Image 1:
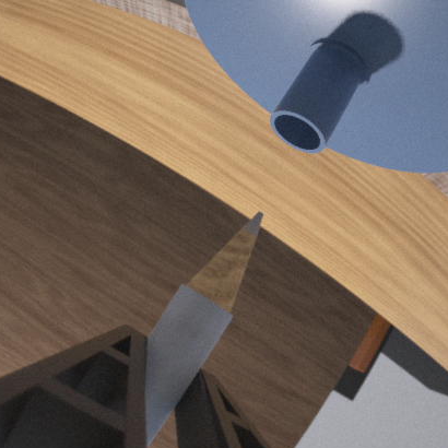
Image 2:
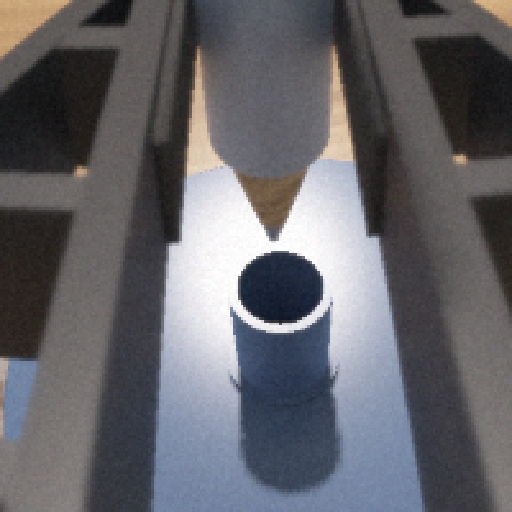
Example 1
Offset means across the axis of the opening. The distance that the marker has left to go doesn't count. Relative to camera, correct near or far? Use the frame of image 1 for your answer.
Far
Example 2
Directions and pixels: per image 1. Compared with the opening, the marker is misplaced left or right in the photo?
Right
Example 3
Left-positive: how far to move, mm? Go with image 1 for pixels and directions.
3.1 mm
